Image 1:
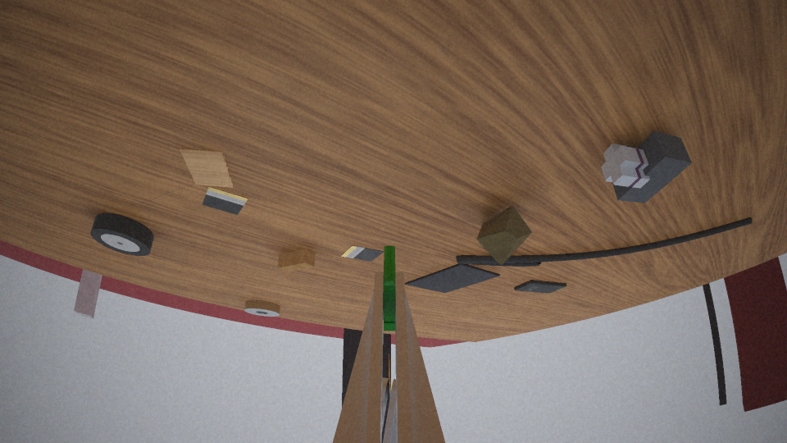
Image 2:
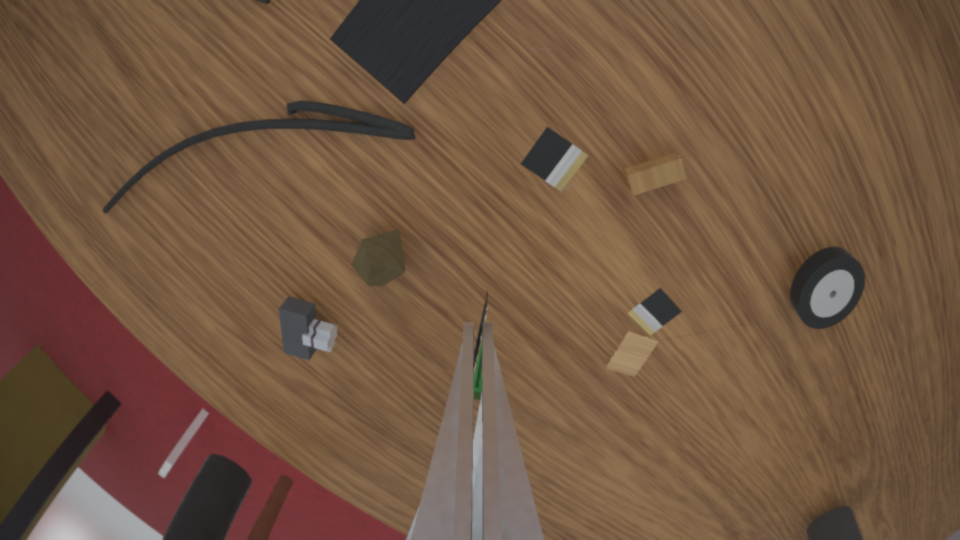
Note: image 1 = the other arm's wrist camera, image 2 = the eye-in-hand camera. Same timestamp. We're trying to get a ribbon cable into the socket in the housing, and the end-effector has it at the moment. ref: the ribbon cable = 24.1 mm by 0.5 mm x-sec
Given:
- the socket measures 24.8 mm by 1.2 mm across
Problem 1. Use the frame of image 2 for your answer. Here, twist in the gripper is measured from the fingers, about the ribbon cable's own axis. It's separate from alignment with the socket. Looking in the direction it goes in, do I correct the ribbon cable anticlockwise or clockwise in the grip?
anticlockwise
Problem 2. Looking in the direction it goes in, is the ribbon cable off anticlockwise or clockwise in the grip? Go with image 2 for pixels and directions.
clockwise
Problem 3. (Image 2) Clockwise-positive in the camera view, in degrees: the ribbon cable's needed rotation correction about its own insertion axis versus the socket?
-2.0°
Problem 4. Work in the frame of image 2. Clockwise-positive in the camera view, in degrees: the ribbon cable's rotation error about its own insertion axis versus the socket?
2.0°
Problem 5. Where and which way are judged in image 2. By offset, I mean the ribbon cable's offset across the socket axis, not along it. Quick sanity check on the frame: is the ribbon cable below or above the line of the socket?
Below
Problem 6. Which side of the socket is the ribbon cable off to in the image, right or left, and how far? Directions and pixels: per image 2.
Left, 0.7 mm
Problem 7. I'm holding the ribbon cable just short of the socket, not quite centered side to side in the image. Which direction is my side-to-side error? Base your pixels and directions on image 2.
Leftward.
